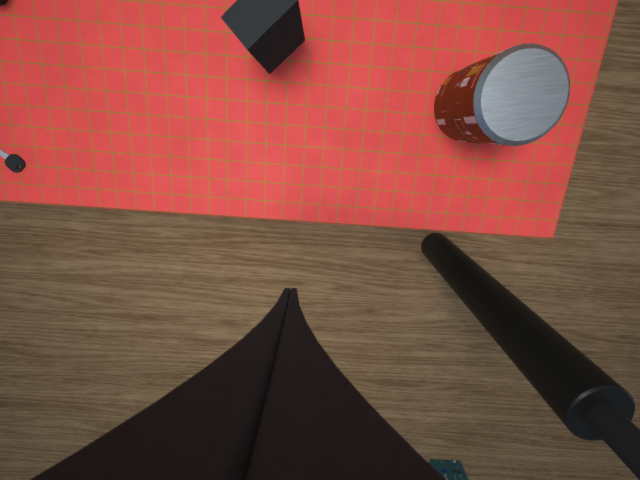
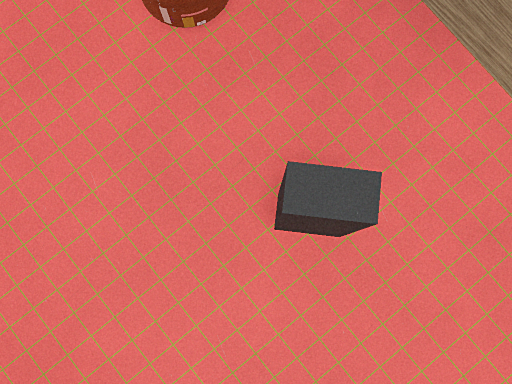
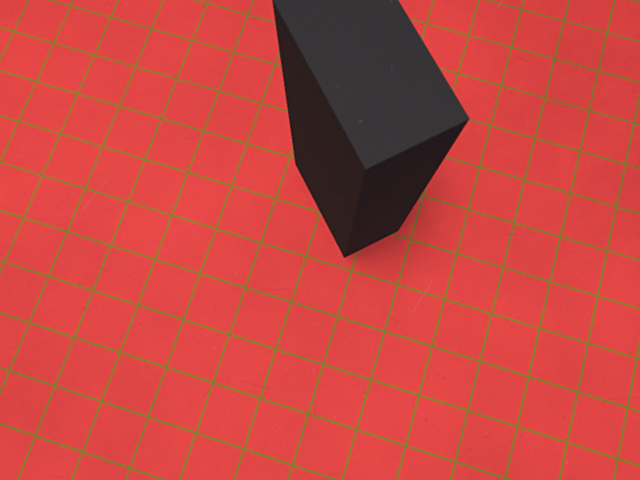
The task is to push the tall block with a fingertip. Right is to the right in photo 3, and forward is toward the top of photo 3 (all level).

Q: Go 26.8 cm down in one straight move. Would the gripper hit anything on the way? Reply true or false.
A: false
